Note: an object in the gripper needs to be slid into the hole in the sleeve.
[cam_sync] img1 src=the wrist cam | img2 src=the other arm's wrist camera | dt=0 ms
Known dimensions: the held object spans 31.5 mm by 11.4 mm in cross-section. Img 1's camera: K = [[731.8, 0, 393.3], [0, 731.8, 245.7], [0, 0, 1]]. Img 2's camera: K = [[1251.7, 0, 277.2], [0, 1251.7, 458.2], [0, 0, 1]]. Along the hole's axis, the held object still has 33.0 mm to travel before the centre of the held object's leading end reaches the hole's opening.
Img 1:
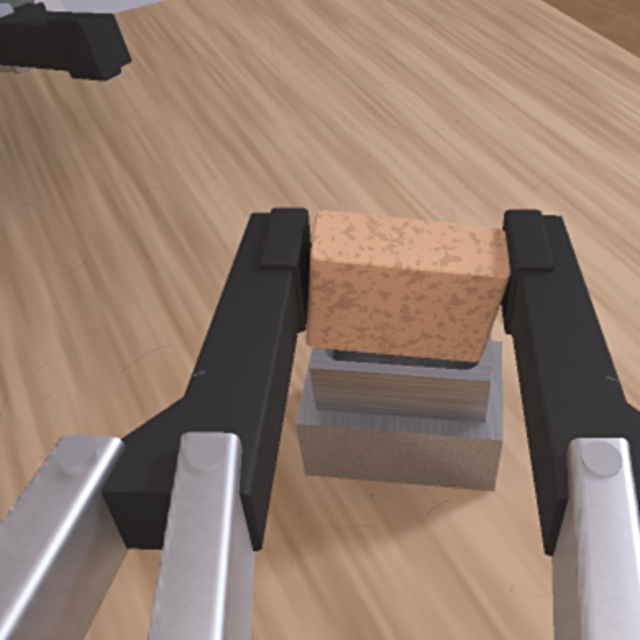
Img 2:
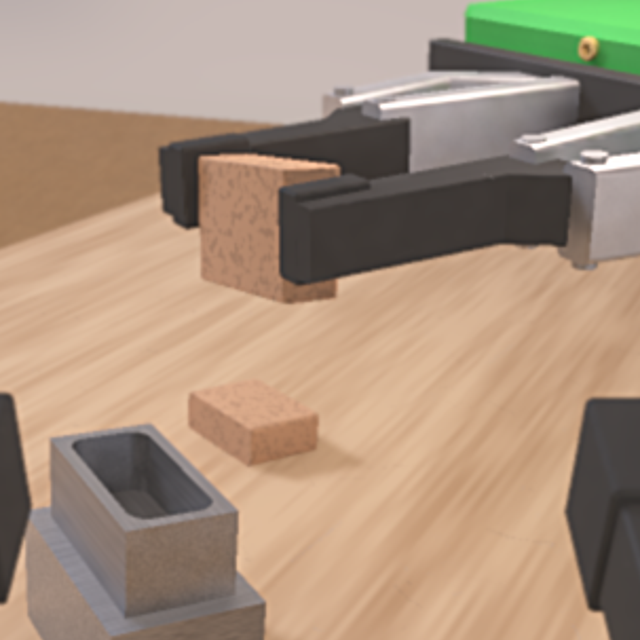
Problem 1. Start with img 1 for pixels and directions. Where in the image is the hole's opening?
x=403, y=337

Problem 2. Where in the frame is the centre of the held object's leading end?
x=394, y=330

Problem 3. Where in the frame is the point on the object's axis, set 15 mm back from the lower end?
x=405, y=274

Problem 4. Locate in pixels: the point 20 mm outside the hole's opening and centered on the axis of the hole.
x=403, y=279

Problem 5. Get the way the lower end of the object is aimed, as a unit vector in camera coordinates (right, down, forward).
[-0.12, 0.70, 0.71]

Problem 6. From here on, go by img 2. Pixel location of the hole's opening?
x=139, y=472

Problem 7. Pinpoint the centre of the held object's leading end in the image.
x=266, y=288

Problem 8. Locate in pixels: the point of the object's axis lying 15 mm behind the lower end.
x=266, y=205

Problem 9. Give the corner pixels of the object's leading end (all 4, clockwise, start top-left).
x=197, y=278, x=249, y=273, x=340, y=298, x=286, y=304

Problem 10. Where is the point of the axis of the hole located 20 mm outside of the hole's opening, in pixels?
x=140, y=371

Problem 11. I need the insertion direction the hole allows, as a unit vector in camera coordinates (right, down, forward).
[-0.06, 0.91, 0.42]

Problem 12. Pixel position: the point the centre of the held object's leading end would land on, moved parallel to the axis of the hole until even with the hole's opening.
x=257, y=451

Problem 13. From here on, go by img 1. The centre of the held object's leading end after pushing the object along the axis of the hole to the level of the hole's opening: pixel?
x=396, y=429

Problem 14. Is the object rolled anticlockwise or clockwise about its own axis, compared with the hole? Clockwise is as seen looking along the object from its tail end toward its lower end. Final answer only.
Anticlockwise

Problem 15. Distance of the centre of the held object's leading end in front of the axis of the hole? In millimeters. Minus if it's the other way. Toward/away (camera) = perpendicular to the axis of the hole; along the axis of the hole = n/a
+24.7

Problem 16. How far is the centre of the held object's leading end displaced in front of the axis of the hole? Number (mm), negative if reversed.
+24.7

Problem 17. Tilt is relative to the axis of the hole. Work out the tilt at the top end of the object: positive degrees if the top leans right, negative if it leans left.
+8°

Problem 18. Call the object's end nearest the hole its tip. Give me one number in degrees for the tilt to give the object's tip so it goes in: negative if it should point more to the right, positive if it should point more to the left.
-8°
